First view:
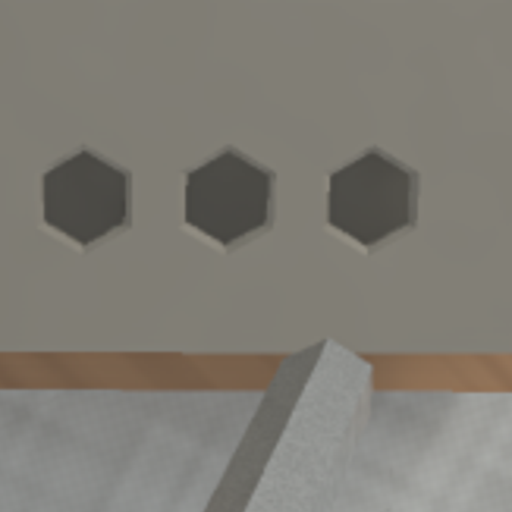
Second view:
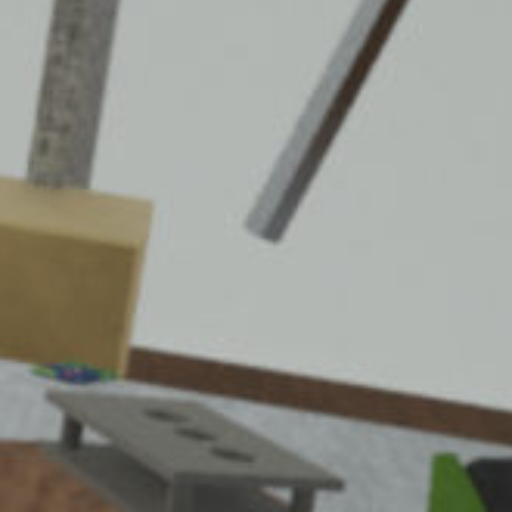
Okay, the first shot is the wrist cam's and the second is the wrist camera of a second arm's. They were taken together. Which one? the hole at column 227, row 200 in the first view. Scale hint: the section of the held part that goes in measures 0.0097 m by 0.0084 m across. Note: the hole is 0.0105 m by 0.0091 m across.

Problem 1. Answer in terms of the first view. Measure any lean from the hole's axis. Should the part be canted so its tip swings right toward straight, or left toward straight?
Left

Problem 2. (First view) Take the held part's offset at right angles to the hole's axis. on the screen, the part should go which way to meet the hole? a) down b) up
b

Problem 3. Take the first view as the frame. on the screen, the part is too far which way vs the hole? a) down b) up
a

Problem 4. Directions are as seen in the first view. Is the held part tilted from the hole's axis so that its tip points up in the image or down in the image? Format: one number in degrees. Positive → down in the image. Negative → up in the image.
-10

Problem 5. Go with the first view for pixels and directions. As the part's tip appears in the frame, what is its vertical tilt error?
Tip tilted up
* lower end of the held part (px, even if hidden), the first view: (328, 384)
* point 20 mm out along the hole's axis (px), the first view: (238, 230)
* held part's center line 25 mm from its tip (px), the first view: (272, 502)
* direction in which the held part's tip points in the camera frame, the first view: [0.28, -0.53, 0.80]
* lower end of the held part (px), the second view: (260, 233)
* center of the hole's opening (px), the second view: (198, 434)
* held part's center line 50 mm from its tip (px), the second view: (375, 17)
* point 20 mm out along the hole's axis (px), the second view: (215, 342)
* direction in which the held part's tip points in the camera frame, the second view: [-0.42, 0.84, 0.36]
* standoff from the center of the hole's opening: 43.0 mm
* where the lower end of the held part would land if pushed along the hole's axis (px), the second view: (224, 428)
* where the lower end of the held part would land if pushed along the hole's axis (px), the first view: (289, 294)

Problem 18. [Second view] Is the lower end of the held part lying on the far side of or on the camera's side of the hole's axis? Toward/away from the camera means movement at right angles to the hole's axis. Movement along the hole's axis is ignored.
far side

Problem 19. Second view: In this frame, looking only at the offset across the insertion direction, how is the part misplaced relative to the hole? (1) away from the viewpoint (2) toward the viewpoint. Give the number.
1
